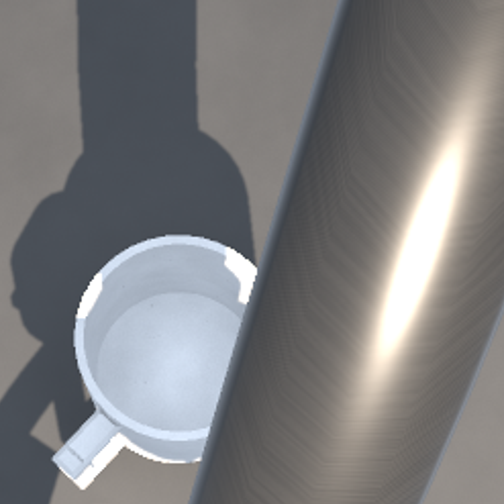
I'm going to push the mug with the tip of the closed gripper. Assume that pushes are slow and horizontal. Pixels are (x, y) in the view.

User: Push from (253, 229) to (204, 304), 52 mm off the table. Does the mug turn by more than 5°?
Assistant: No.
